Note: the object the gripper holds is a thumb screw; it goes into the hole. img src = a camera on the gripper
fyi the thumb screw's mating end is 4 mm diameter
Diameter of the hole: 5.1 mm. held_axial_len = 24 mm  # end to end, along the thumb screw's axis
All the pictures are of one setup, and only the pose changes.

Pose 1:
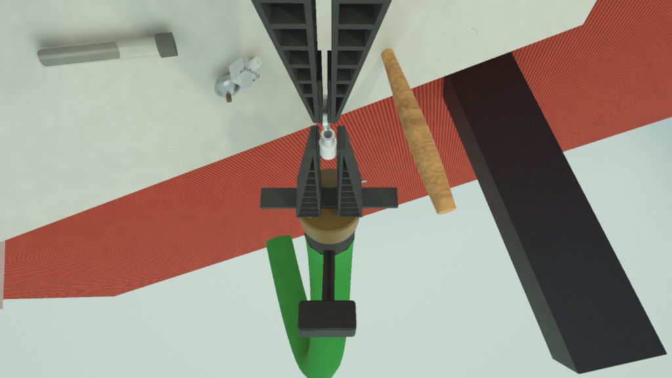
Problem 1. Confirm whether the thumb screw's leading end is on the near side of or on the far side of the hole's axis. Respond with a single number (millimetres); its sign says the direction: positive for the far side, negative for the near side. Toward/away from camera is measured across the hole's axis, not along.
0.5
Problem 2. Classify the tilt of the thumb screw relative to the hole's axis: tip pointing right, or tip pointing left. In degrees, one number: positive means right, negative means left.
0
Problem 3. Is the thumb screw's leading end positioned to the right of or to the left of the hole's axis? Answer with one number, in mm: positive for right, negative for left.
-0.9
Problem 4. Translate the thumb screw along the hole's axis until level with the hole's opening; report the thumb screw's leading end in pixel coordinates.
(326, 133)

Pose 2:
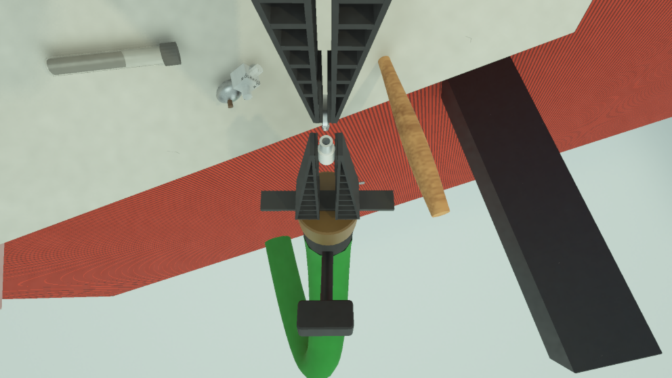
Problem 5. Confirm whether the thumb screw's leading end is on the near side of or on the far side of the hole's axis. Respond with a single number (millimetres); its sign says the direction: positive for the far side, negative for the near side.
0.0
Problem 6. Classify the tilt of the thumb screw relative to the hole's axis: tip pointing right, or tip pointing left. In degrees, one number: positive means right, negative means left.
0
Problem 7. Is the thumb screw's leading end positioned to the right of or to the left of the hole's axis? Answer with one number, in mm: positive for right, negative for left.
0.0
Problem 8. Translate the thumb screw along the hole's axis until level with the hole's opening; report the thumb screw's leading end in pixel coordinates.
(326, 141)

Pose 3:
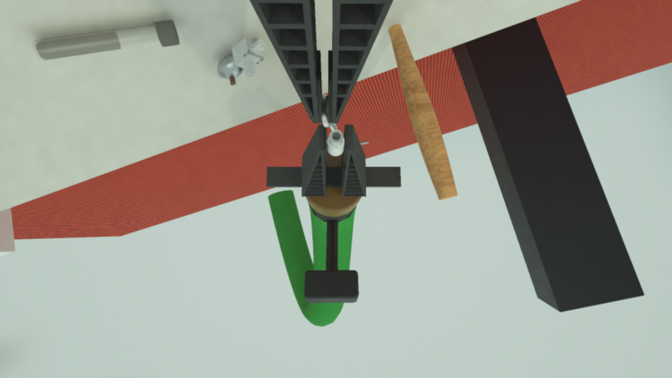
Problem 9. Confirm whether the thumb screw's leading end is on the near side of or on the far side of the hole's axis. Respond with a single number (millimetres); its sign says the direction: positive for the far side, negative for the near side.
1.5
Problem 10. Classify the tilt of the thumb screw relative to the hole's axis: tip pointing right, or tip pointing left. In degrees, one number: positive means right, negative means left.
14
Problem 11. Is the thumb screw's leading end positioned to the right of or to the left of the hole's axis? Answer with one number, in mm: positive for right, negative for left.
-1.4
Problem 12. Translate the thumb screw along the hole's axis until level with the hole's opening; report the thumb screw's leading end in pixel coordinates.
(333, 133)

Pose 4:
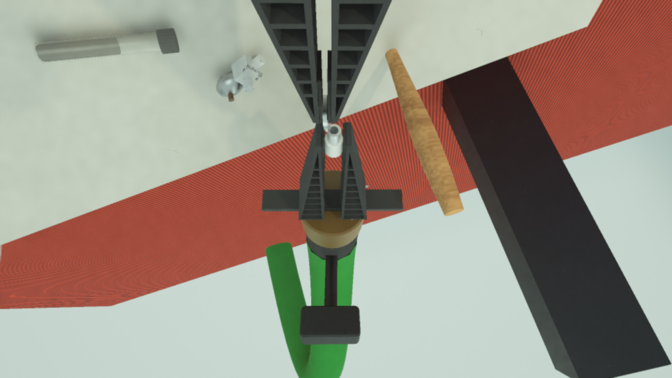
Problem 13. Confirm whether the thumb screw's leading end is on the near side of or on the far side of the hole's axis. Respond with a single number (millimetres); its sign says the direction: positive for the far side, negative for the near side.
0.9
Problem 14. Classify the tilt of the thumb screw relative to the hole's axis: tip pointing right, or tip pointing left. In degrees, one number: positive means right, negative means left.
2
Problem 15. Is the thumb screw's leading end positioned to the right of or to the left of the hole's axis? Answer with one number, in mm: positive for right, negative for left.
-3.8
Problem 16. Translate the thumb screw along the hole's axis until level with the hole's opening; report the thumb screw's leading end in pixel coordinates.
(327, 128)

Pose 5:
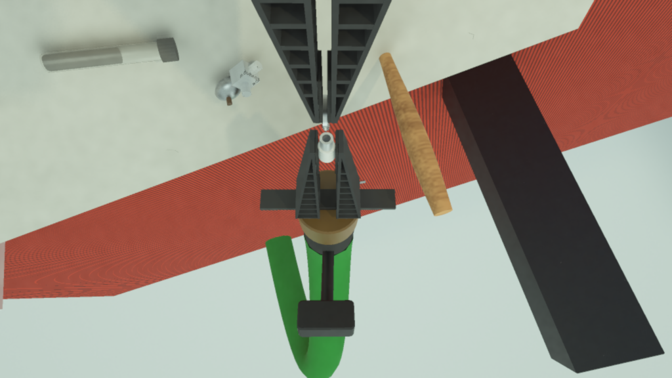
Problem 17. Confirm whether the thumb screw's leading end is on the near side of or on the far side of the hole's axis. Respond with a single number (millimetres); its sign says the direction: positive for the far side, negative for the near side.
0.4
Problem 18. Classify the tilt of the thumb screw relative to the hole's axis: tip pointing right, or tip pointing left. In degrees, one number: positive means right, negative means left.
0
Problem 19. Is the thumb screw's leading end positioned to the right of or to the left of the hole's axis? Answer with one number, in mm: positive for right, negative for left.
0.0
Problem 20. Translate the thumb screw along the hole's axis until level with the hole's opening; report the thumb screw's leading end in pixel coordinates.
(326, 137)

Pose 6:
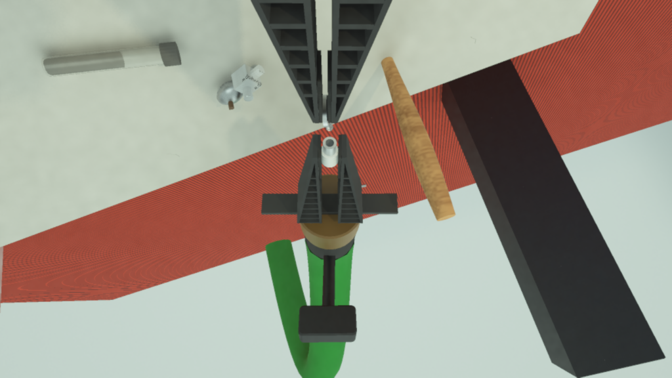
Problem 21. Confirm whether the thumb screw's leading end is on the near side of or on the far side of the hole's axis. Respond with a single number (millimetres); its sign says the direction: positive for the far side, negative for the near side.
3.4
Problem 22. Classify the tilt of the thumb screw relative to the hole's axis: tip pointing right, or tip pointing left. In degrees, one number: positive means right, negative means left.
6
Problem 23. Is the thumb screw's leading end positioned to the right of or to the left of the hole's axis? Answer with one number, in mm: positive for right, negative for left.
0.0
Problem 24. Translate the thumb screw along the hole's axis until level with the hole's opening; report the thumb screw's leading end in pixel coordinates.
(329, 137)

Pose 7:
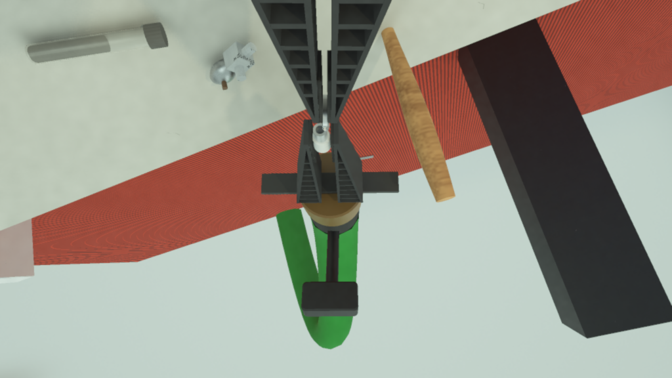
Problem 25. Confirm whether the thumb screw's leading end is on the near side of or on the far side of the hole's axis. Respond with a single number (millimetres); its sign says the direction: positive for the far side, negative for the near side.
-0.5
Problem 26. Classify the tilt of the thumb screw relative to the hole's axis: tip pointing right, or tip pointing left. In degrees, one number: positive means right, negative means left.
-3
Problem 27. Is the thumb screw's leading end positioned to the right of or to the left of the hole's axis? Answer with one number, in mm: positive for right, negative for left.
3.4
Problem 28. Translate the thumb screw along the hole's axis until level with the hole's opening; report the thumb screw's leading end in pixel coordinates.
(326, 129)
